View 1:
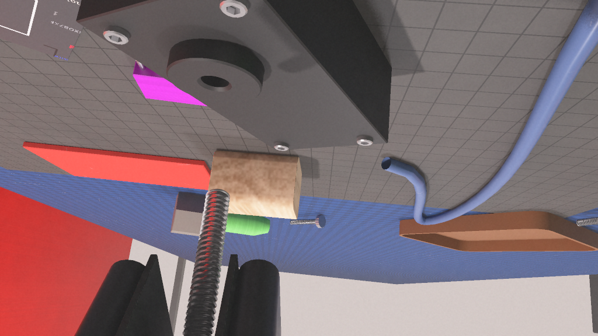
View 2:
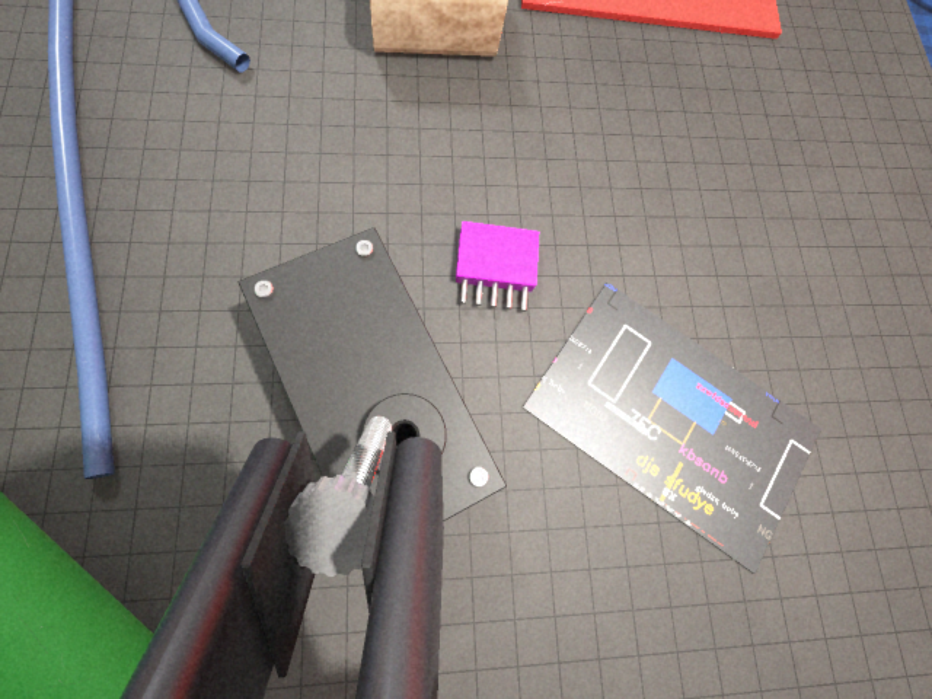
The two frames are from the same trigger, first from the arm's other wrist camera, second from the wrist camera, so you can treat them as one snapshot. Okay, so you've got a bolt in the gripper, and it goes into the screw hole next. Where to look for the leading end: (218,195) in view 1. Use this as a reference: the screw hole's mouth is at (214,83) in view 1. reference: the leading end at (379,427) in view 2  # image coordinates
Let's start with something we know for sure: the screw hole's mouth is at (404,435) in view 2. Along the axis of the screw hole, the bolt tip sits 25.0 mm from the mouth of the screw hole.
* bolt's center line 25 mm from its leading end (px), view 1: (201,312)
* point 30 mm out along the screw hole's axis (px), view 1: (192,218)
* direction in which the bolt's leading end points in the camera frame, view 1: [0.00, -0.75, 0.66]
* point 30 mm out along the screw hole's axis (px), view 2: (403,420)
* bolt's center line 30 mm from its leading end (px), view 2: (344,503)
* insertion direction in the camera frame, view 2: [-0.10, 0.27, 0.96]
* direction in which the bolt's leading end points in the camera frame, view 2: [0.00, -0.18, 0.98]
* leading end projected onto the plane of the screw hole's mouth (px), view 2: (385,438)
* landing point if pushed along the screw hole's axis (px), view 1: (235,84)
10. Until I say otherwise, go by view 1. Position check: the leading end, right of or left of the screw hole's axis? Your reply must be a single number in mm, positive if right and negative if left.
4.4
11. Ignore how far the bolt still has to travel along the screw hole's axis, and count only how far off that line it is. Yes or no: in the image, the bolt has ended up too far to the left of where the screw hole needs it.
No
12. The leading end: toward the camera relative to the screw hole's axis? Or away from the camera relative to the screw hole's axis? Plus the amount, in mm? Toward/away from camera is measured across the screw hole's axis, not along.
toward, 1.8 mm
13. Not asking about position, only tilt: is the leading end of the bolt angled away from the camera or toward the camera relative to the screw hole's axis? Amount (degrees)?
away, 27 degrees
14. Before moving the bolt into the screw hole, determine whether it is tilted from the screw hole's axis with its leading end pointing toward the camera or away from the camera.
away
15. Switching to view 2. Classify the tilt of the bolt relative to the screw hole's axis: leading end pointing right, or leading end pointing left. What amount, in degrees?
right, 5 degrees
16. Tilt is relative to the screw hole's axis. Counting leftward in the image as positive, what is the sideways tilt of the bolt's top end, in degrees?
5°
